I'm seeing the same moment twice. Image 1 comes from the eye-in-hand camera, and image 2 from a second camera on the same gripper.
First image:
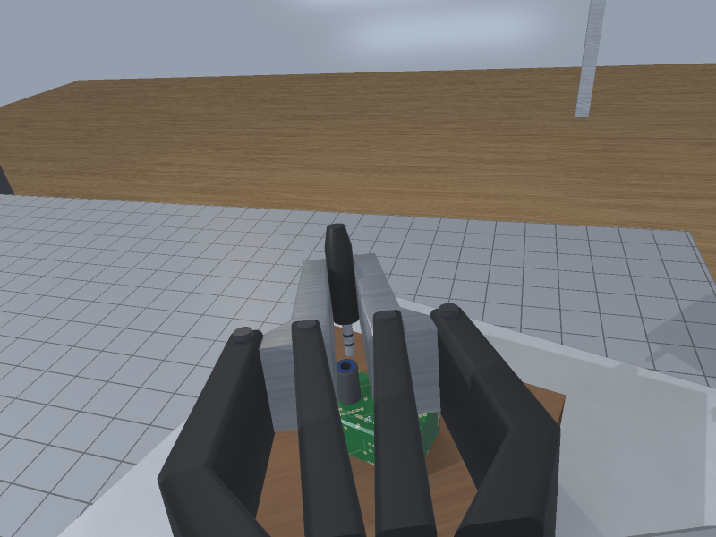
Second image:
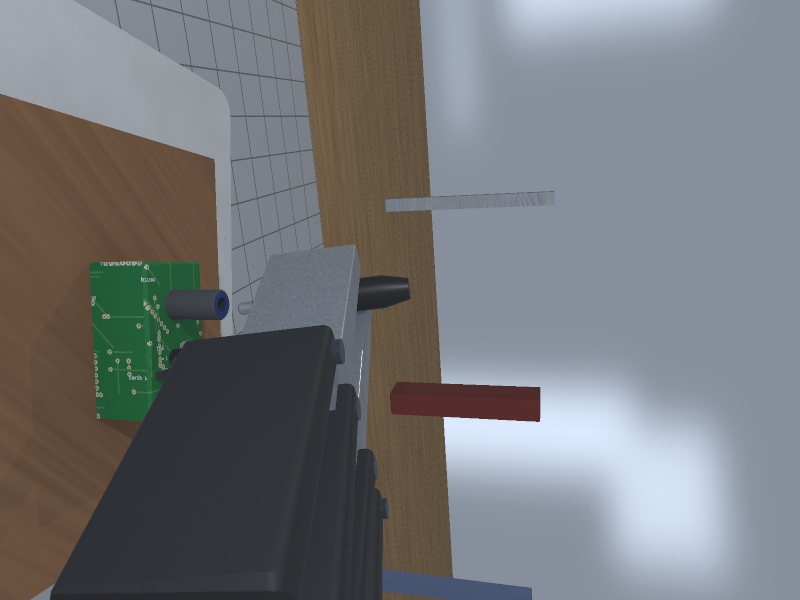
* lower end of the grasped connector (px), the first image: (350, 354)
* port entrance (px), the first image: (345, 366)
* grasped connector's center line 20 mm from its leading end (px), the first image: (344, 303)
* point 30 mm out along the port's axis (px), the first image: (336, 297)
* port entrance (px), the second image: (221, 304)
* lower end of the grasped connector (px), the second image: (239, 309)
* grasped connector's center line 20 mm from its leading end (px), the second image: (310, 300)
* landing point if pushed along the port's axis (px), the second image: (225, 309)
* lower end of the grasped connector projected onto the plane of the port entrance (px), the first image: (351, 364)

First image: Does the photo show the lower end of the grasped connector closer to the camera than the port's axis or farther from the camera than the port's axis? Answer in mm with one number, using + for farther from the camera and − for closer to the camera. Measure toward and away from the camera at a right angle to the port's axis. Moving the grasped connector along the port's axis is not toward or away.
0.6

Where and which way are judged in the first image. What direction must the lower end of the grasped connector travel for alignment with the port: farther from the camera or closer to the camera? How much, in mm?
0.6 mm closer

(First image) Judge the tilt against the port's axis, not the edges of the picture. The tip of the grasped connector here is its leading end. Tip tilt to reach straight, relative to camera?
11.6° away from the camera.

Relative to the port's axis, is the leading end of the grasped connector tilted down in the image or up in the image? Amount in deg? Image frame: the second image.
7.0° down

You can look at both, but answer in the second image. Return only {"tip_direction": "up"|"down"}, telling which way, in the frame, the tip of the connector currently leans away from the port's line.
{"tip_direction": "down"}
